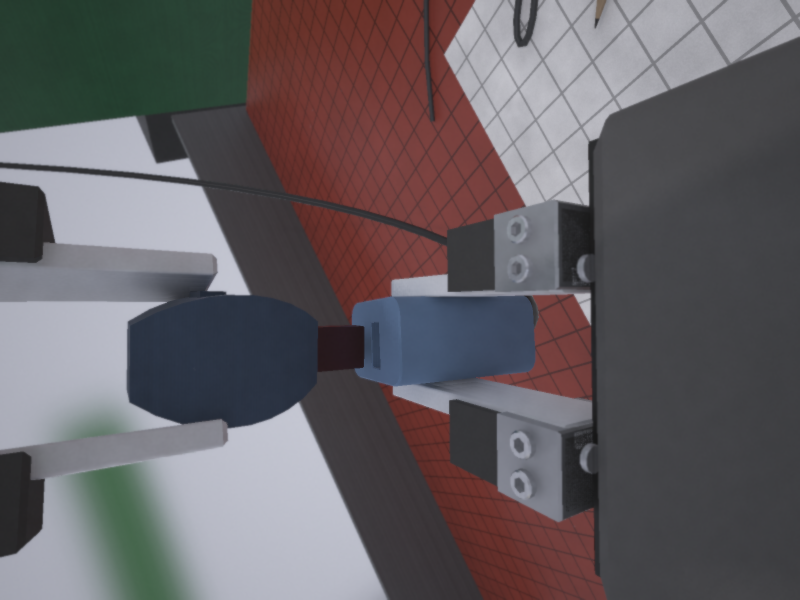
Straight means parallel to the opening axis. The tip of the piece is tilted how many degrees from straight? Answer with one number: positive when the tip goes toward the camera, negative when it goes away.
-9°

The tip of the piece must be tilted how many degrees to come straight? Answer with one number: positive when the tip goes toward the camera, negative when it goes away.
+9°

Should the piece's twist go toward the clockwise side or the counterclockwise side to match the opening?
counterclockwise

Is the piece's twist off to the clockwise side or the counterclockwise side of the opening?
clockwise

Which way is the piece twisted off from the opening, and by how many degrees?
Clockwise, 5°

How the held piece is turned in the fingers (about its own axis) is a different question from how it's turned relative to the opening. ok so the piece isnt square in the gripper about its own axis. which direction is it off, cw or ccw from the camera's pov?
cw

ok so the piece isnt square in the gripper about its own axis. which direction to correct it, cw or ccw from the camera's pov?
ccw

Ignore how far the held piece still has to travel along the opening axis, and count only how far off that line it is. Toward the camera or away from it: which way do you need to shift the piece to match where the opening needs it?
Toward

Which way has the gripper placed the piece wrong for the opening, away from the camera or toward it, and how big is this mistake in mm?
Away from the camera, 6 mm.
